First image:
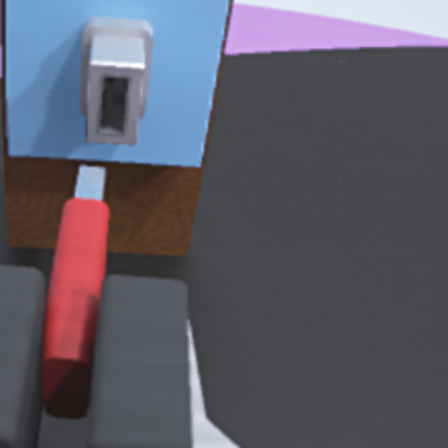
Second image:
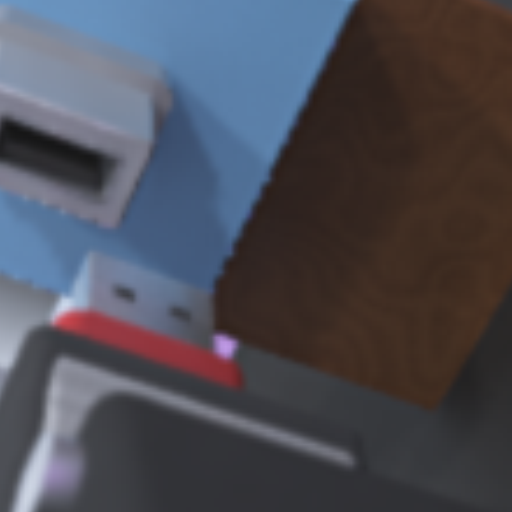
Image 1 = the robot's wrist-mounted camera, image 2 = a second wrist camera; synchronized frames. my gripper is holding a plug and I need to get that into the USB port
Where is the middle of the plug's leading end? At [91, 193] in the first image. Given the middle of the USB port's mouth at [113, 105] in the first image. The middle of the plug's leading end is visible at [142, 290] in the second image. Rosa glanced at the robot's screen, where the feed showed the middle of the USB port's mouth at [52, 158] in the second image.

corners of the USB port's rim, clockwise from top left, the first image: [103, 76], [129, 78], [123, 134], [99, 132]
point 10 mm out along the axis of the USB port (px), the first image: [112, 133]
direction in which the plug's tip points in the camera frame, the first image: [0.00, -0.64, 0.77]
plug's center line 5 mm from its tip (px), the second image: [142, 319]
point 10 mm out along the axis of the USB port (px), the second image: [47, 202]
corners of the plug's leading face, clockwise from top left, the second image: [90, 247], [213, 292], [193, 330], [72, 287]
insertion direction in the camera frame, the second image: [-0.01, -0.48, 0.88]
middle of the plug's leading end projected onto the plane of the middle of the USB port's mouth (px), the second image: [141, 222]
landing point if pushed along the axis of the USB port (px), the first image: [94, 151]

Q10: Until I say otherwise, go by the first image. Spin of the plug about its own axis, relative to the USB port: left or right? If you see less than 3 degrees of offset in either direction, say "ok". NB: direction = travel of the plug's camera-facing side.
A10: ok

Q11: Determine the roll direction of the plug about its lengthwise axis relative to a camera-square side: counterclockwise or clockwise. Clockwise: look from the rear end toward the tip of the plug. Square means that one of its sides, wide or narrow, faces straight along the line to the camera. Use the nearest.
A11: counterclockwise

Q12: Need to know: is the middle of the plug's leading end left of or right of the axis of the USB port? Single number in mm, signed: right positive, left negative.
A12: -3

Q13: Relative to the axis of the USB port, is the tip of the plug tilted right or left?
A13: right

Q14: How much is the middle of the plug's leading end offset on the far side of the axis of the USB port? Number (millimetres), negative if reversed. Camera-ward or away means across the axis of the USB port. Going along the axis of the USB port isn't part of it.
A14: 11

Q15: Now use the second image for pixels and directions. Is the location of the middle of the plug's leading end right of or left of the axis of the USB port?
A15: right

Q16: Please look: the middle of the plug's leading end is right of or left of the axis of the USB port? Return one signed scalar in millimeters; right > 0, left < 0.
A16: 9
